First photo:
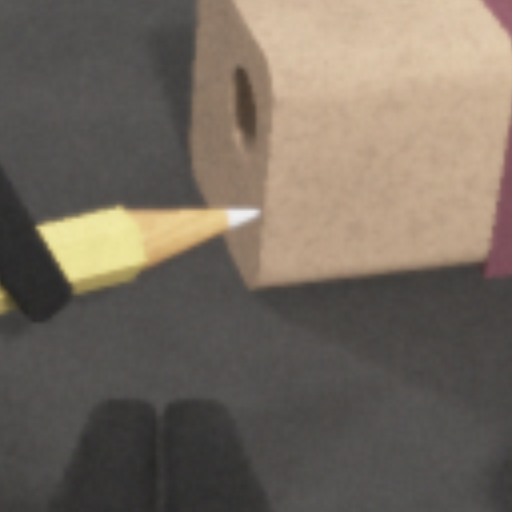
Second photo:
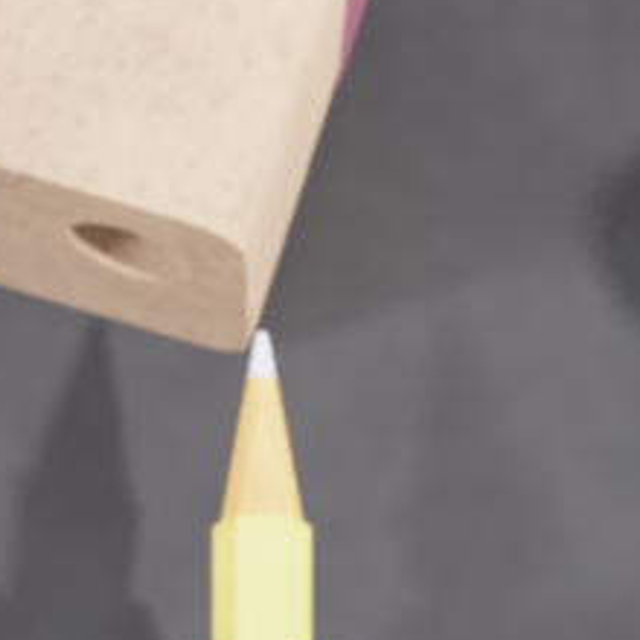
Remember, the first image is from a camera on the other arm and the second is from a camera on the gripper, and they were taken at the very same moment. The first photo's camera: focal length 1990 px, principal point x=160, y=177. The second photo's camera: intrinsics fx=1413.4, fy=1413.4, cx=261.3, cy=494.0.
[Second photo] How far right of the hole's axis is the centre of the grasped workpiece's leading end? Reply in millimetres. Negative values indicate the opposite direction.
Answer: +15.0

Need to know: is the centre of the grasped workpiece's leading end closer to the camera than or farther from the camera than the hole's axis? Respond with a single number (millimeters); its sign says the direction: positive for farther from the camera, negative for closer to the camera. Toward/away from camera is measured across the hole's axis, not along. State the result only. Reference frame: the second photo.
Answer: +4.5

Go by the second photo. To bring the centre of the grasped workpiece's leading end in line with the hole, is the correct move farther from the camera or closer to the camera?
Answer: closer

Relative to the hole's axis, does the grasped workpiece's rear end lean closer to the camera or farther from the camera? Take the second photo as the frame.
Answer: closer

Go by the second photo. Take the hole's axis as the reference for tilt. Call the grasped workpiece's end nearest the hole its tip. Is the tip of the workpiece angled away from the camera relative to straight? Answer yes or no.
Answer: yes

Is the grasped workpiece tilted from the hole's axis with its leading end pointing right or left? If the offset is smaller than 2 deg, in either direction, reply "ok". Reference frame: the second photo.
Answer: left

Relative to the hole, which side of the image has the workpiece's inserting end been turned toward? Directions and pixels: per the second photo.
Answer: Left

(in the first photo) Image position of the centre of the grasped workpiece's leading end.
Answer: x=255, y=212

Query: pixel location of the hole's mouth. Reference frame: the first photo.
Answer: x=243, y=112

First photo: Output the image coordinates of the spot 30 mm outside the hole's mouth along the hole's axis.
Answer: x=28, y=133

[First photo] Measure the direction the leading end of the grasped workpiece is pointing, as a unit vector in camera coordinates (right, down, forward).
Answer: [0.84, -0.19, 0.50]

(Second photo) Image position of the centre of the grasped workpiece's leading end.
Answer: x=261, y=333

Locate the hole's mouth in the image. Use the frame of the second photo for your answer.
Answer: x=129, y=253

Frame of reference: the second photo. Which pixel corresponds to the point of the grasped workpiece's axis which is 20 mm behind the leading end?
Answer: x=261, y=524

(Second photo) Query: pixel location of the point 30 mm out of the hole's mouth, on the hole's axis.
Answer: x=28, y=543

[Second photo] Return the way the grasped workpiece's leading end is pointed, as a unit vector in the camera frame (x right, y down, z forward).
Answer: [0.00, -0.96, 0.27]

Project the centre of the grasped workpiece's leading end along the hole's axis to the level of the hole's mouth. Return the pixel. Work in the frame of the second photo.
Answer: x=267, y=316

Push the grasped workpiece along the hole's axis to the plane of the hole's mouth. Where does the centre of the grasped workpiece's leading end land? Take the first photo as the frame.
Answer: x=269, y=210

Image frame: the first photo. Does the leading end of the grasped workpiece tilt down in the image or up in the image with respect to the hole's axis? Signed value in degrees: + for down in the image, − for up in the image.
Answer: -6

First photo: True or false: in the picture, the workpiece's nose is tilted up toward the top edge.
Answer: True
